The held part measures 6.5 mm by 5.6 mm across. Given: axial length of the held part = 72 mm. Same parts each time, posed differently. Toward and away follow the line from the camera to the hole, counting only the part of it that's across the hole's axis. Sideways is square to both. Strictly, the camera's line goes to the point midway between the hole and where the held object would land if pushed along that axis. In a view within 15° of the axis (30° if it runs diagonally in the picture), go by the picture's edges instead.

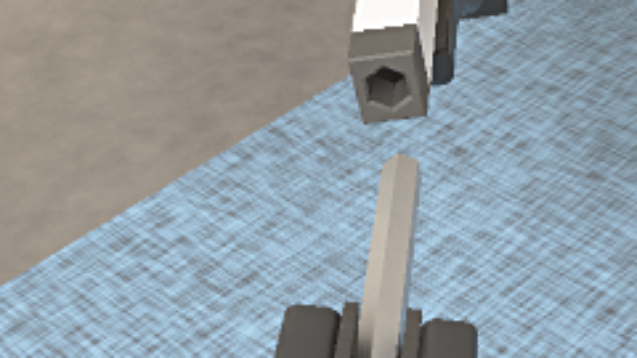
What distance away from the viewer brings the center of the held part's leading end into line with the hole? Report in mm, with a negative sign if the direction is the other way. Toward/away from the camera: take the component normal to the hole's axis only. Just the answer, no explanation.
-10.5

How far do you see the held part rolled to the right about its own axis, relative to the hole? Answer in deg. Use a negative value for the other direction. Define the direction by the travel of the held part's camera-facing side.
0

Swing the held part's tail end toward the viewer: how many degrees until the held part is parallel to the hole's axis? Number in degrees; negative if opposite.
-2

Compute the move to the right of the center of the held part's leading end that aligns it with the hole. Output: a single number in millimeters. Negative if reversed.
-3.8

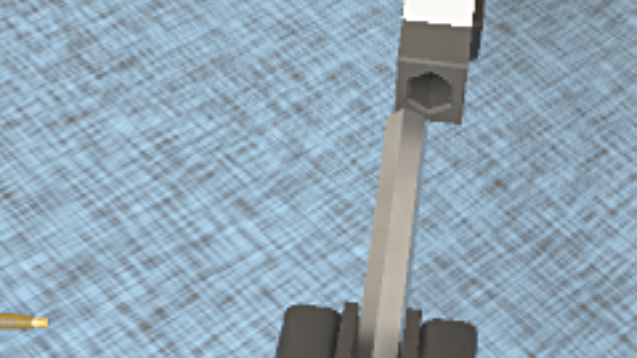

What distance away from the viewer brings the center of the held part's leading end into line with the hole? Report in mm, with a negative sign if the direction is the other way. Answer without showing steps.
-6.1

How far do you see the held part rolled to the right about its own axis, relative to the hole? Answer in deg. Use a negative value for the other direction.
-12

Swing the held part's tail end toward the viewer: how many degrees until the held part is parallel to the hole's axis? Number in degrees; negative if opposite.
0

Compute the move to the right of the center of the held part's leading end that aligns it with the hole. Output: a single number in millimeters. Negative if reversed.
2.8

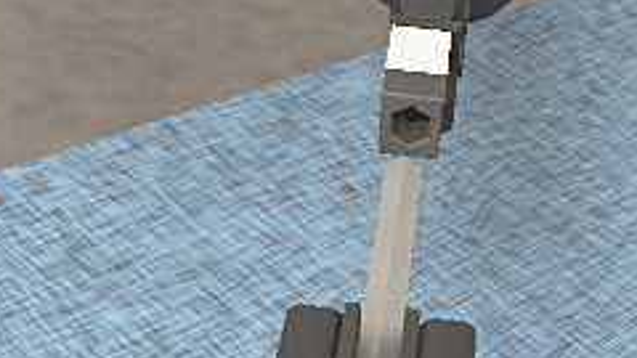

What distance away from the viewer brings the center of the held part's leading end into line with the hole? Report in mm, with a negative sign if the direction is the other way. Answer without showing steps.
0.0

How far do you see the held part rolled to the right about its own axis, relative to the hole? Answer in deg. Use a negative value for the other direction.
0

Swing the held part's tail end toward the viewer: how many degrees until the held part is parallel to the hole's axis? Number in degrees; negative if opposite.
0

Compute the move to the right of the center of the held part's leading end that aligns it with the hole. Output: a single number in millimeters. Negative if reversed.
0.0

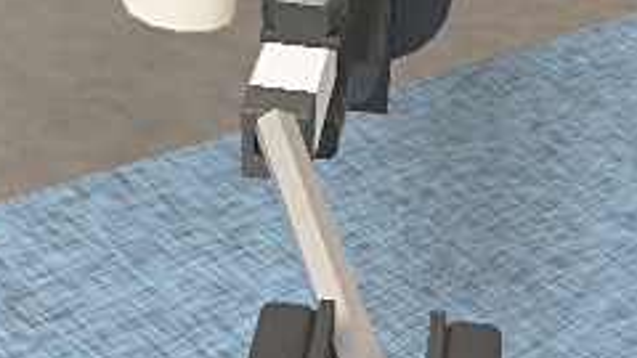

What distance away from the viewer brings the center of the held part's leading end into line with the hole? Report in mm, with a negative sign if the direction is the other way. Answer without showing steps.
4.6

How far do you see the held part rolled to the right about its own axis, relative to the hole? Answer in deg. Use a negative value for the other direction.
0

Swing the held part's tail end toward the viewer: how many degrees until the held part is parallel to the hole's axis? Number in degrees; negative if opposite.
9

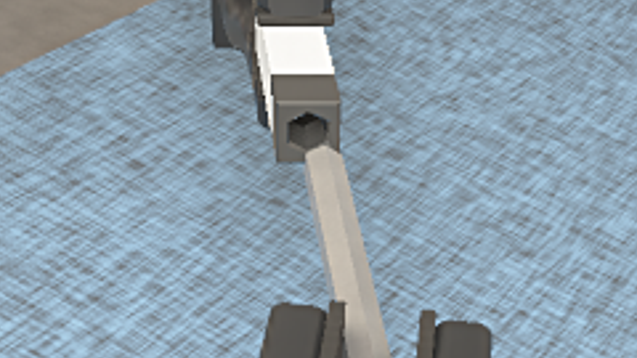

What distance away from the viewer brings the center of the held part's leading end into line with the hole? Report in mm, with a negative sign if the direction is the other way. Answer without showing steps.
1.2

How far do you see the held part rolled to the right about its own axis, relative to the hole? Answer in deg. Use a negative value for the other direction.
6

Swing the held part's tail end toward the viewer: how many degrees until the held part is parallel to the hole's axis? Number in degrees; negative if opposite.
0

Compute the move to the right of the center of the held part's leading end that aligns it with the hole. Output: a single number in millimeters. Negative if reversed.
-1.2

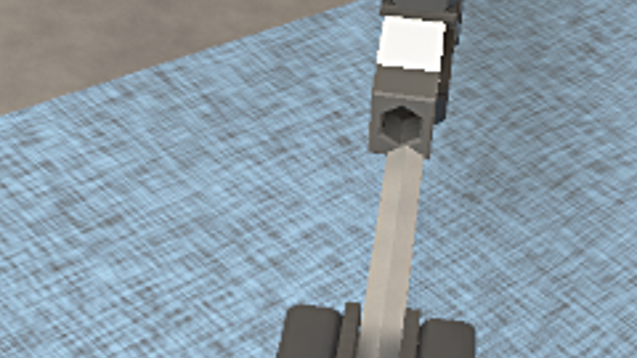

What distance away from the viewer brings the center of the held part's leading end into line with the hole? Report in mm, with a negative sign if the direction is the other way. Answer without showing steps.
-0.3

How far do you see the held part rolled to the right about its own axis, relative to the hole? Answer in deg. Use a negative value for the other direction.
-1

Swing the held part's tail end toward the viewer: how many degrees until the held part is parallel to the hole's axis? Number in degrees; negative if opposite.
0

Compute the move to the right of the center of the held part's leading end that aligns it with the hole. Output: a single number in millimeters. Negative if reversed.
-1.3

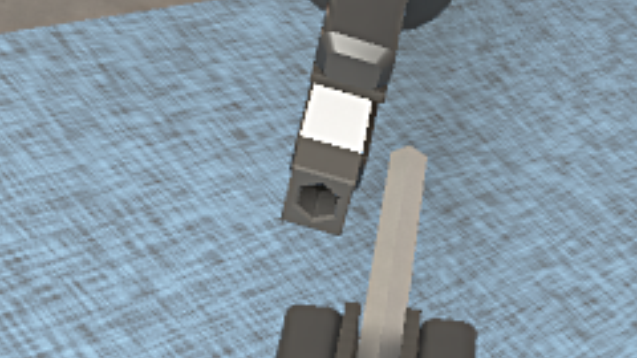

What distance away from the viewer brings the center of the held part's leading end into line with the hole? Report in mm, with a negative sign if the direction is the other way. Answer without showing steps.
12.1

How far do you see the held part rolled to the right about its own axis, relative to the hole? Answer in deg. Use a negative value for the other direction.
-10

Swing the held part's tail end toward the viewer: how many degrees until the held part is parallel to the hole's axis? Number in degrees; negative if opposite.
0

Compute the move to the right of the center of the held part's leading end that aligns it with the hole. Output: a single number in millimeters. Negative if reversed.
-12.9
